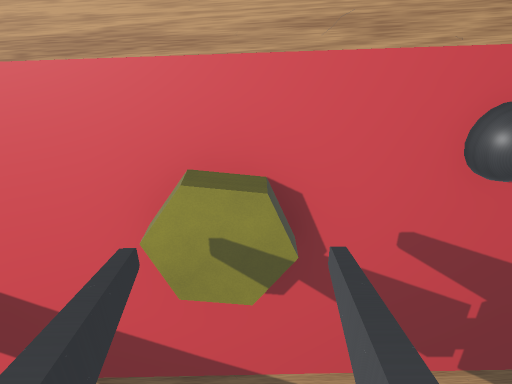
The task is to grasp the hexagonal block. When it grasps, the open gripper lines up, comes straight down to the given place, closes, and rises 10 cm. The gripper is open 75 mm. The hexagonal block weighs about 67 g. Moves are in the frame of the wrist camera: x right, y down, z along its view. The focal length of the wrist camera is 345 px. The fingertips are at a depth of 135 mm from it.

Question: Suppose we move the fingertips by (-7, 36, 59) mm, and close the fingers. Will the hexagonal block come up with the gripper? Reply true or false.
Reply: false

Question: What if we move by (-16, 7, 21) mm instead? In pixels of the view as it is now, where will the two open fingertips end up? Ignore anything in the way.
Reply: (118, 263) and (283, 262)

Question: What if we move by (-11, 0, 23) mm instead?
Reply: (132, 247) and (295, 245)

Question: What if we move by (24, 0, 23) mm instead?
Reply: (207, 247) and (369, 245)
